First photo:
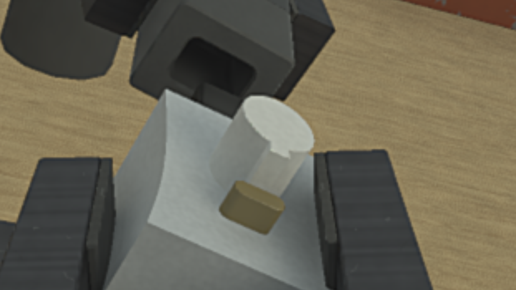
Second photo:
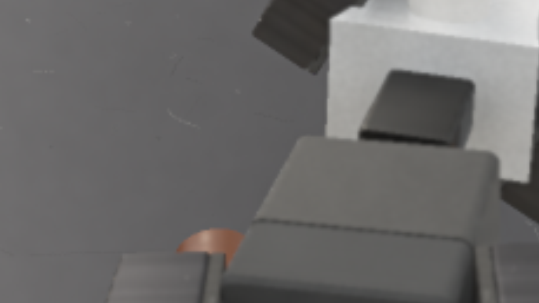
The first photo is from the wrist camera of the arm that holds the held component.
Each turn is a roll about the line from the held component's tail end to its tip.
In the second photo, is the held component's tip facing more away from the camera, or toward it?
toward
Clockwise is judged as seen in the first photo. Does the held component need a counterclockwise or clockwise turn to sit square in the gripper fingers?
counterclockwise
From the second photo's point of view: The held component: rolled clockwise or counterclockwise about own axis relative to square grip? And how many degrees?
counterclockwise, 29 deg
